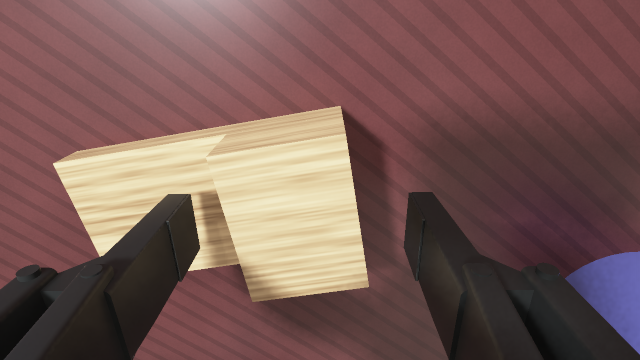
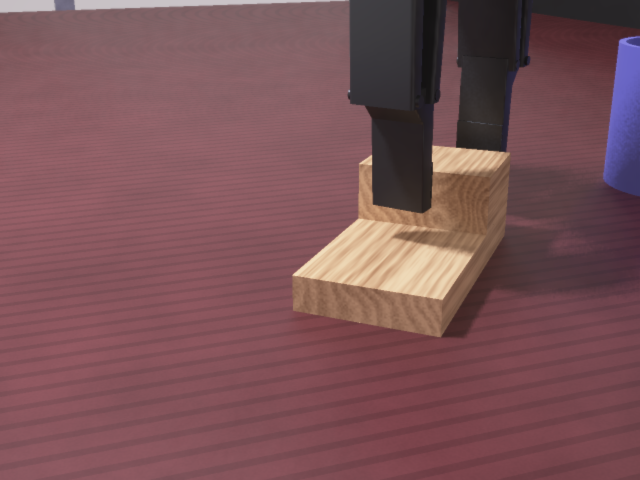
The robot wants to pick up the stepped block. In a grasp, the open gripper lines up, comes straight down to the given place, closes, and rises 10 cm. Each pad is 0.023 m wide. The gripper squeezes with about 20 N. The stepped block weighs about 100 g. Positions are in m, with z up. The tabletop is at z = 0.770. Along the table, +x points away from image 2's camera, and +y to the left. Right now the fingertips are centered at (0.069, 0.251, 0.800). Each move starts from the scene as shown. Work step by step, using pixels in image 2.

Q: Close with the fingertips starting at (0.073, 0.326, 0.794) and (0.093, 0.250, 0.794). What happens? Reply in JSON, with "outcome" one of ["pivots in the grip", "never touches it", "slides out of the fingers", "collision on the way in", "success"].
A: Open fingertips: (282, 193) and (438, 179)
Their height above the table: 0.024 m
Way in: a finger hits the stepped block at (449, 151).
Answer: {"outcome": "collision on the way in"}

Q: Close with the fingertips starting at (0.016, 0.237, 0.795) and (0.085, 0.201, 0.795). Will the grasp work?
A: Open fingertips: (498, 229) and (542, 180)
Their height above the table: 0.025 m
Way in: clear.
The fingers overlap it by 0.016 m from their tips.
They only catch its edge, so the first finger pushes it aside.
Answer: No.

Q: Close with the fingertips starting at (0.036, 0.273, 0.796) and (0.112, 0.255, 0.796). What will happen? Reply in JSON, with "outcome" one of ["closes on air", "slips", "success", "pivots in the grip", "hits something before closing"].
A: Open fingertips: (402, 213) and (423, 165)
Their height above the table: 0.026 m
Way in: clear.
The fingers overlap it by 0.015 m from their tips.
Width at the pads: 0.048 m
Once gripped, the pads press on it about 10° from head-on.
Weight: about 100 g
Center of mass: (421, 224), 0.025 m horizontally from the middle of where it's gripped
The pads can hold that.
Answer: {"outcome": "success"}
